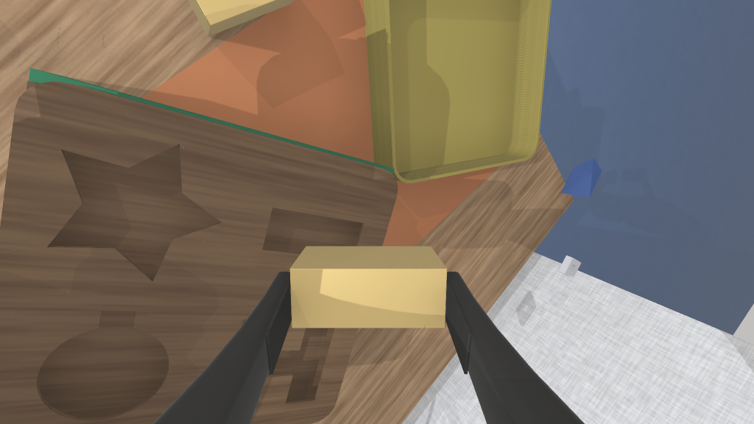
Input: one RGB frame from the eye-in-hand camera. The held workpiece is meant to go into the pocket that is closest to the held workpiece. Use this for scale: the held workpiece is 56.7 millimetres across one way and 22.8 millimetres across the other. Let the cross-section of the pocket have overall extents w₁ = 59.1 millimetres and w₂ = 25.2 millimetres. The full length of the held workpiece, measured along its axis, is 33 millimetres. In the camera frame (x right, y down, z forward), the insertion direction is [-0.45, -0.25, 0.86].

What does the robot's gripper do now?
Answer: Tilt the held workpiece's rear end 26.3° to the right and 8.4° toward the bottom of the picture, pivoting on its leading end. Twist it 15.5° clockwise, as seen from its rear end. Move the held workpiece 5.7 mm to the left and 2.4 mm toward the bottom of the picture. Then guide it straight in.
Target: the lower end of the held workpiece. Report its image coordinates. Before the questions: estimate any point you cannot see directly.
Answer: (368, 270)
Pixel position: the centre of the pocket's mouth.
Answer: (316, 235)
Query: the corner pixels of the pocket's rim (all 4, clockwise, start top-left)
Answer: (272, 207), (363, 223), (353, 259), (262, 249)
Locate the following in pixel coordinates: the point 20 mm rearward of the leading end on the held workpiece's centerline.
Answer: (368, 286)
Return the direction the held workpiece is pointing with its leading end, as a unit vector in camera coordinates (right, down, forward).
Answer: [0.00, -0.14, 0.99]
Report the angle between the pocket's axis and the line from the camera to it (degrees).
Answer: 26.8
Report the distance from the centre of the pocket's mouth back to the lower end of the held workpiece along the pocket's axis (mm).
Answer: 59.0
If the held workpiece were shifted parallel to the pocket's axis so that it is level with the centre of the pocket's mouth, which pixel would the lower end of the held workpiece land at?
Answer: (325, 230)
